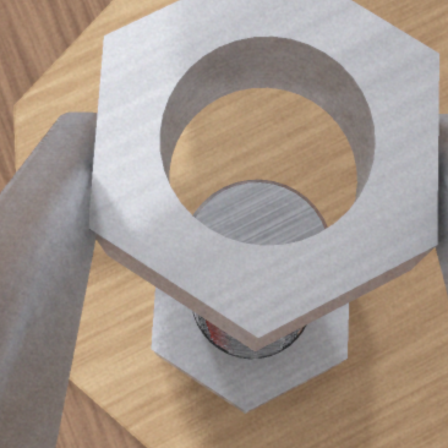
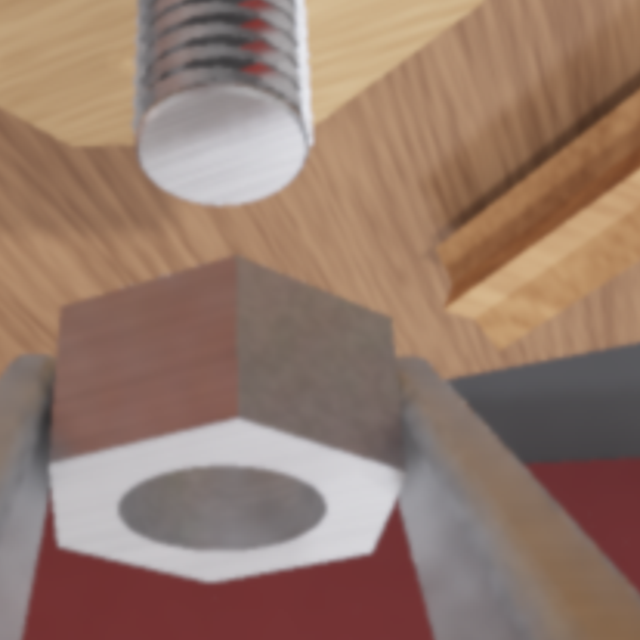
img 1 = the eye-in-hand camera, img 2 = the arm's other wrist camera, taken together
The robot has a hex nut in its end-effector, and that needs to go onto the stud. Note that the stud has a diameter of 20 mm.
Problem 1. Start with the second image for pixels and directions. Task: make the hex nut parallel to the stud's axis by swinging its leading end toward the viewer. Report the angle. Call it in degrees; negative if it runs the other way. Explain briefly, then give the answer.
If it were straight, the hex nut would be seen about 59° from end-on
It's seen about 59° from end-on
Its rear end leans 59 - 59 = 0°
Final answer: 0
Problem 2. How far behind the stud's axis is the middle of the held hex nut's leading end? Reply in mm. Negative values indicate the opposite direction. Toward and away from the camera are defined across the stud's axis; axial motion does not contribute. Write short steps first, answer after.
Leading end at x=221, y=359, stud at x=222, y=152
Gap along the axis ≈ 23.8 mm
Pushed straight on, it lands at x=219, y=178
Its miss has a component of 26.4 px away from the viewer
Scale that way ≈ 5.96 px/mm
Offset = 26.4 / 5.96 = 4.4 mm
Final answer: 4.4
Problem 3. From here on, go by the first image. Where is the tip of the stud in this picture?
x=257, y=252
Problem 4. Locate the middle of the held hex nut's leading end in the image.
x=263, y=177
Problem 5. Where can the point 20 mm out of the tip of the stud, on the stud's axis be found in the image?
x=261, y=224
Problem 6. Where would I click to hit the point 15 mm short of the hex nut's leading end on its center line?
x=267, y=143
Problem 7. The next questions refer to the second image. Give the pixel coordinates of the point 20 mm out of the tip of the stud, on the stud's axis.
x=223, y=304
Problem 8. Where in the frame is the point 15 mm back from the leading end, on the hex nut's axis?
x=222, y=492
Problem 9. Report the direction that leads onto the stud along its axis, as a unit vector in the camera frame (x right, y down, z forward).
[-0.01, -0.87, 0.50]
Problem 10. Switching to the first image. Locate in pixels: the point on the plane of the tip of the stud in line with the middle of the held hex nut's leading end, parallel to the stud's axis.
x=258, y=218
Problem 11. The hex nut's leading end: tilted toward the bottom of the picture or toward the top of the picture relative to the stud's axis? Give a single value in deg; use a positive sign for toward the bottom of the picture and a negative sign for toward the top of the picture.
0
